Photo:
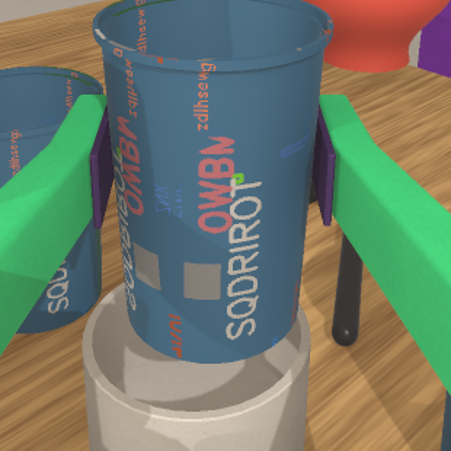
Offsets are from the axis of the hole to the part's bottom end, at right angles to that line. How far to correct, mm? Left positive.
4.0 mm
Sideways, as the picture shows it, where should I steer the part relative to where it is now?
Further left
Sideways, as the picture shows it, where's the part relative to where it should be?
Too far right
